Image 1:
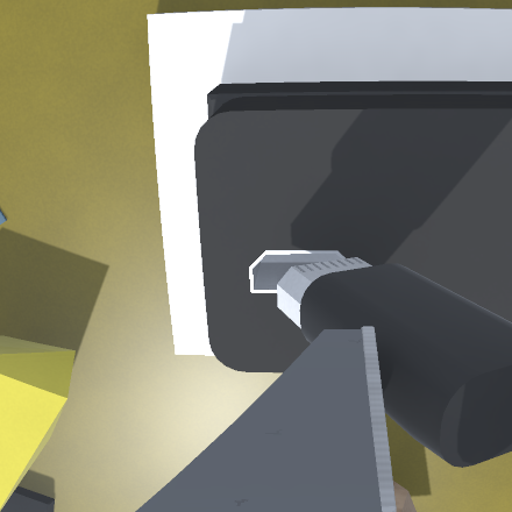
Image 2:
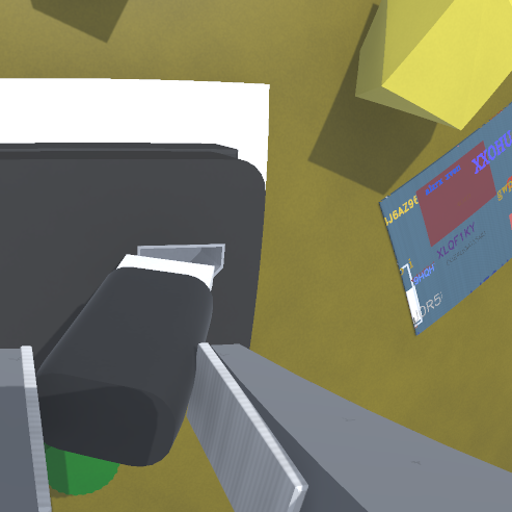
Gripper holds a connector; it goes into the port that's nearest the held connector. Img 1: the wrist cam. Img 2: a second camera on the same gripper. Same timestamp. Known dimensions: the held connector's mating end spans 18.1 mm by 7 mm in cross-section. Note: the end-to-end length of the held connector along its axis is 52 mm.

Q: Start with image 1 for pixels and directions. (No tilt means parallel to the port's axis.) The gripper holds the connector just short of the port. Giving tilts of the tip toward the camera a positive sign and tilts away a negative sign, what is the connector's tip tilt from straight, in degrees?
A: -7°

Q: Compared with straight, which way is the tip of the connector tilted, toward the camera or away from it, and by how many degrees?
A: Away from the camera, 7°

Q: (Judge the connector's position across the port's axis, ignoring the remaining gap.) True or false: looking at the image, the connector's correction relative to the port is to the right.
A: False

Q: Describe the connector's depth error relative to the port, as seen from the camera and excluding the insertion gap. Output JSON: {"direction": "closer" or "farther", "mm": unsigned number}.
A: {"direction": "closer", "mm": 1.1}

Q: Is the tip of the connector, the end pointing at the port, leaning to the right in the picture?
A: No
